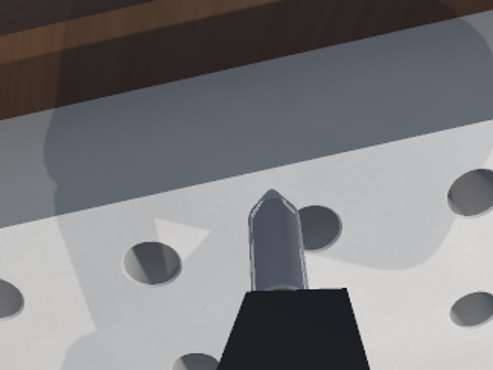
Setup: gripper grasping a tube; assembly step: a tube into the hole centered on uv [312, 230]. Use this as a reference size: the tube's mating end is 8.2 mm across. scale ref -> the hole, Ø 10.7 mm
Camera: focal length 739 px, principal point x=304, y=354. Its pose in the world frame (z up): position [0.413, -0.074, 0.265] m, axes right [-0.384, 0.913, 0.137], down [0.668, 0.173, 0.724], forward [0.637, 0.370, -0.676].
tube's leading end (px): x=271, y=194
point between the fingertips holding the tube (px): x=302, y=350
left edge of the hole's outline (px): x=285, y=235
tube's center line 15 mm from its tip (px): x=276, y=249
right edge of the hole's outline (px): x=339, y=224
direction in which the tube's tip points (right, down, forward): [-0.08, -0.71, 0.70]

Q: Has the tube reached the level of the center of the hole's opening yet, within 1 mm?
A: no
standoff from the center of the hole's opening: 11 mm
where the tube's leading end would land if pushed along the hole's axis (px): x=264, y=156
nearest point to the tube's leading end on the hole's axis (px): x=321, y=268

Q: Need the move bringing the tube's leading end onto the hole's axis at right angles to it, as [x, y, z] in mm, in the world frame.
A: [12.1, 14.4, 0.0]

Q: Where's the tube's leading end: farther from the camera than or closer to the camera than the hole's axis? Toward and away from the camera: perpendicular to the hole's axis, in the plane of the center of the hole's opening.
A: closer

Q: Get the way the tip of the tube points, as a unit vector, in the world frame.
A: [0.01, 0.07, -1.00]

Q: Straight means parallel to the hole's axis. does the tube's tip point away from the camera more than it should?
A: yes

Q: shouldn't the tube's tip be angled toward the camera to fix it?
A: yes

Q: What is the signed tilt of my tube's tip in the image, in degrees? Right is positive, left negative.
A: 3.0°

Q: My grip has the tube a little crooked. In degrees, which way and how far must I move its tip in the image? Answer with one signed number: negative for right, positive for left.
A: 3.0°

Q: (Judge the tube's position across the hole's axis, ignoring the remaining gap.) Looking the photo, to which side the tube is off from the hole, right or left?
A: Left

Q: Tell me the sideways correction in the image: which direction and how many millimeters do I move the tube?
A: Right, 6 mm

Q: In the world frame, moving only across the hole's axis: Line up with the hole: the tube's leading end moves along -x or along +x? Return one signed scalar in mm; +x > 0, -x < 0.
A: +12

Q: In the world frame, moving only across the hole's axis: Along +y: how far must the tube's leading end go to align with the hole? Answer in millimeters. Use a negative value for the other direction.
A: +14
